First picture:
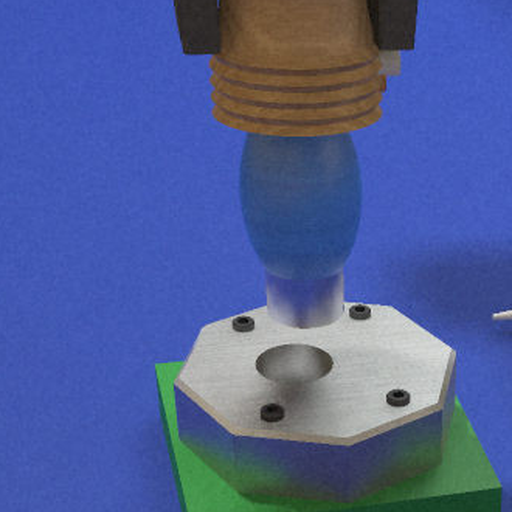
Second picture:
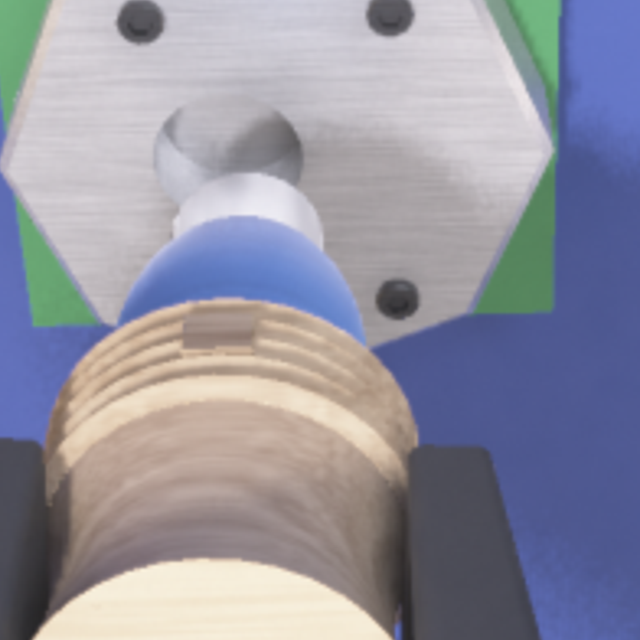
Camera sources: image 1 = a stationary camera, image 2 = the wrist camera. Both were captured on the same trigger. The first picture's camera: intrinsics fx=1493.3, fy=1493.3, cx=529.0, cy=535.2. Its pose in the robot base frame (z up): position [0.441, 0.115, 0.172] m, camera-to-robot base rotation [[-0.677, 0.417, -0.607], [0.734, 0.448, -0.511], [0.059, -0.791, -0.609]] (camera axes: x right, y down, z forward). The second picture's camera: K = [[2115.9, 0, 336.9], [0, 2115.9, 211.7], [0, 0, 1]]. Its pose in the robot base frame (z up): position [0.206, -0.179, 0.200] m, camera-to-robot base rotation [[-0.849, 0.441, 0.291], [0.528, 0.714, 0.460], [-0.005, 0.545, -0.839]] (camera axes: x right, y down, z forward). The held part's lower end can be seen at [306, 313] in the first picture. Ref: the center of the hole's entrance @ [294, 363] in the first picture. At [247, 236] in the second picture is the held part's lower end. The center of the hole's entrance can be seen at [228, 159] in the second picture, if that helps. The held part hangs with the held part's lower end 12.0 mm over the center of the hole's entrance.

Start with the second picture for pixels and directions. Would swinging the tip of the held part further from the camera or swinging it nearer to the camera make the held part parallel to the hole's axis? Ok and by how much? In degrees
Nearer, 6°
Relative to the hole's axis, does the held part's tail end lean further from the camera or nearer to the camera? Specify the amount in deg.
Nearer, 6°
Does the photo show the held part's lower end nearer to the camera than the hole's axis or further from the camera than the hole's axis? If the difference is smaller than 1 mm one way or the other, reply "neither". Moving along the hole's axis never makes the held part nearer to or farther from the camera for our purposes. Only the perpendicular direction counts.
Further
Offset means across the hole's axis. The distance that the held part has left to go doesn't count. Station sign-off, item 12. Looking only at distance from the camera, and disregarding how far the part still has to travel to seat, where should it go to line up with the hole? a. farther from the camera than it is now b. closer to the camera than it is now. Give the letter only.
b
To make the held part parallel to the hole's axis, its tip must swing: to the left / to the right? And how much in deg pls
0°
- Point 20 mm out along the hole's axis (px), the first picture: [290, 274]
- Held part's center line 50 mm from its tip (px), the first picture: [295, 53]
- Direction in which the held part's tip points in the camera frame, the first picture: [-0.04, 0.85, 0.52]
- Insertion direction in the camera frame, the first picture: [-0.06, 0.79, 0.61]
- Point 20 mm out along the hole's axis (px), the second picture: [218, 269]
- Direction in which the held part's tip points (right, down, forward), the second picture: [-0.01, -0.45, 0.89]
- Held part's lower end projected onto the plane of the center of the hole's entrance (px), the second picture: [252, 172]
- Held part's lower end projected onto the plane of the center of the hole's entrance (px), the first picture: [307, 366]
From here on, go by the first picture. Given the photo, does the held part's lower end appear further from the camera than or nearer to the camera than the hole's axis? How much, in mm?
Nearer, 1.3 mm
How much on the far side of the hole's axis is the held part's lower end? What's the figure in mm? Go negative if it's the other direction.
-1.3
